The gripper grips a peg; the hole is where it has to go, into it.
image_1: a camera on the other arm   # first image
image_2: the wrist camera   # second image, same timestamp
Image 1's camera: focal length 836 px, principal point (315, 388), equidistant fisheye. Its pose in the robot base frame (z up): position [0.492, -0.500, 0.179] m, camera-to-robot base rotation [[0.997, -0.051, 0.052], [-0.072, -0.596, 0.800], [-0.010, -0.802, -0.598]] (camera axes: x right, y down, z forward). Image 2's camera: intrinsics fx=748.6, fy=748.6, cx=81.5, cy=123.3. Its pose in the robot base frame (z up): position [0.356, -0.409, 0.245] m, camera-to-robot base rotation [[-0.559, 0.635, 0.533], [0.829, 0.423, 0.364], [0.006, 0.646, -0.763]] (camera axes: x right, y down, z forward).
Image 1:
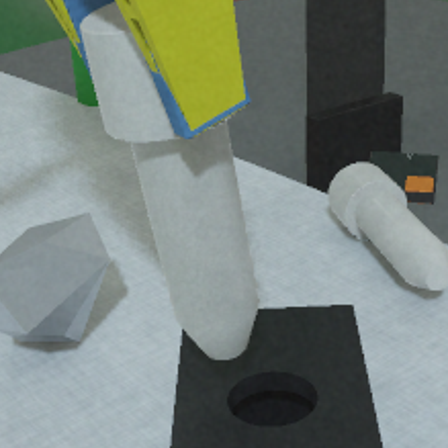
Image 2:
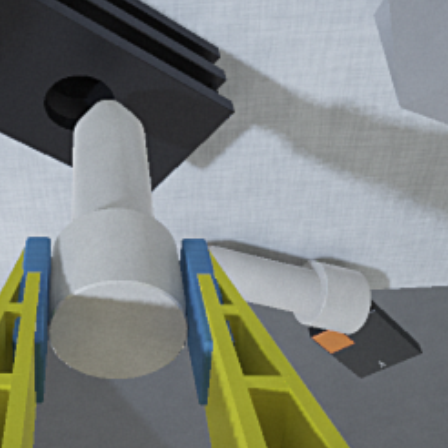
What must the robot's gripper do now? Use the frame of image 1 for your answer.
Swing the peg's rear end 6° to the right and 5° further from the camera, pivoting on its tip. Move the peg 12 mm to the right and 4 mm nearer to the camera. Then guide it straight in.

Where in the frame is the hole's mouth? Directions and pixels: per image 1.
(272, 398)

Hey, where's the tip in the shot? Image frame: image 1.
(226, 346)

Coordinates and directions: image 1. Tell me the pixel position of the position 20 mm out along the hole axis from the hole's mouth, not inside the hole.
(269, 336)

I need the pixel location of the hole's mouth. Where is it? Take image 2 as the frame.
(79, 103)

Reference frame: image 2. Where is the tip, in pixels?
(108, 114)

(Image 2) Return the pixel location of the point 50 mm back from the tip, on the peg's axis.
(112, 212)

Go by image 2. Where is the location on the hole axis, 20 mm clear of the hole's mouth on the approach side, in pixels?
(79, 141)

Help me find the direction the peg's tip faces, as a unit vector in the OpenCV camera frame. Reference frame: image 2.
[0.00, -0.54, 0.84]

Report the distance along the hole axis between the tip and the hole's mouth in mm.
16 mm

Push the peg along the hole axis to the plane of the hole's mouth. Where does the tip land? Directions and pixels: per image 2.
(106, 85)

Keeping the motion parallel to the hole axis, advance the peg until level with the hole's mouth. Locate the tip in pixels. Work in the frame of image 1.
(230, 393)
